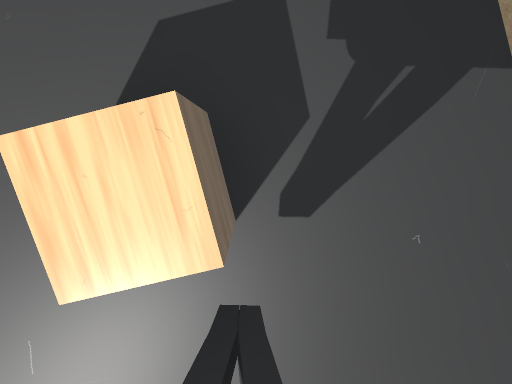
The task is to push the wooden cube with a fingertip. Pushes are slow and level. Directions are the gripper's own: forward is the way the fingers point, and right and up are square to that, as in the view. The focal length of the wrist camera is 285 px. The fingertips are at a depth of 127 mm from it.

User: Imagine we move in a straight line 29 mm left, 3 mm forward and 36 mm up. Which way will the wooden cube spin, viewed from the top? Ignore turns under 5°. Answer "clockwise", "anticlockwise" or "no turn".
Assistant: no turn
